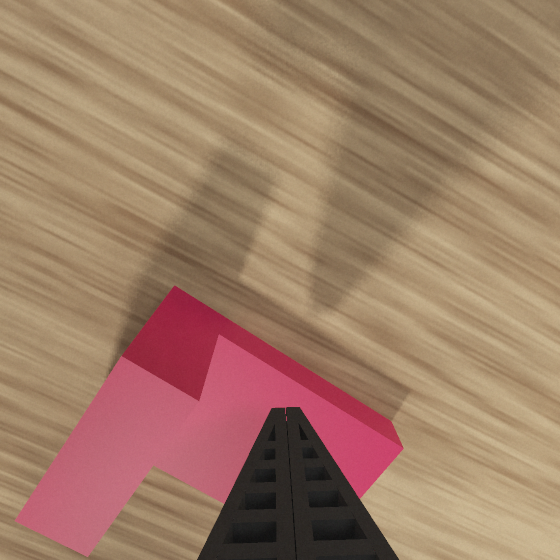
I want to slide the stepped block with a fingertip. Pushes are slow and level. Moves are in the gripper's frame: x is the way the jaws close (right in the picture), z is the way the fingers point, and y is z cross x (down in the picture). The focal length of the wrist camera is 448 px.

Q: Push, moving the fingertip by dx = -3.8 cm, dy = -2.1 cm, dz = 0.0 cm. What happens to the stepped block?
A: It slides, and turns counterclockwise by about 30° (seen from above).

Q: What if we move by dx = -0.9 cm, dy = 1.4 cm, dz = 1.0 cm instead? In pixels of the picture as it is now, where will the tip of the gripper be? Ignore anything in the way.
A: (255, 450)
